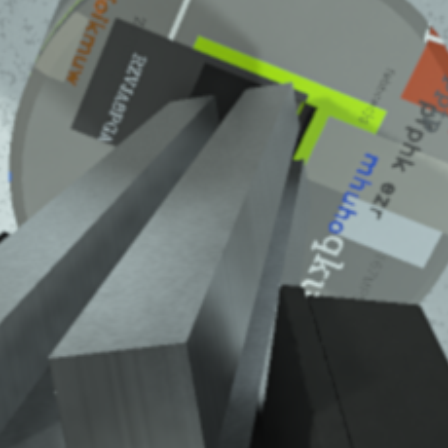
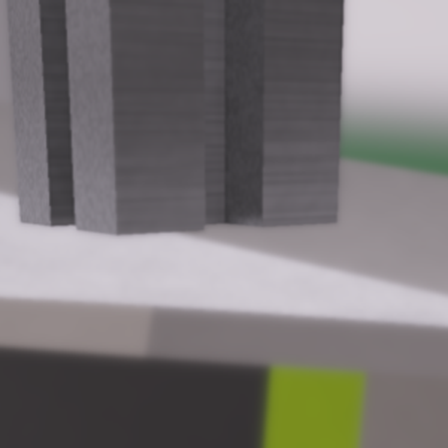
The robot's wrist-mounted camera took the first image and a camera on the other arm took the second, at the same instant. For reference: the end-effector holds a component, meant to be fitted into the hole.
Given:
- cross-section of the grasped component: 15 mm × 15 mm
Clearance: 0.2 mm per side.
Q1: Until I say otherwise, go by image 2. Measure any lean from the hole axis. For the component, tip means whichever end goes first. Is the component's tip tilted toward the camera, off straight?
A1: No.
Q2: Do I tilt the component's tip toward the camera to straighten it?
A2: Yes.
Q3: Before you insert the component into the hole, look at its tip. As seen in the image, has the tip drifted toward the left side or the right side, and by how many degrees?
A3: The right side, 5 degrees
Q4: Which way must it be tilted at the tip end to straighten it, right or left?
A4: left
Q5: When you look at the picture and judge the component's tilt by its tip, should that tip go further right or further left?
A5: The tip should go further left.
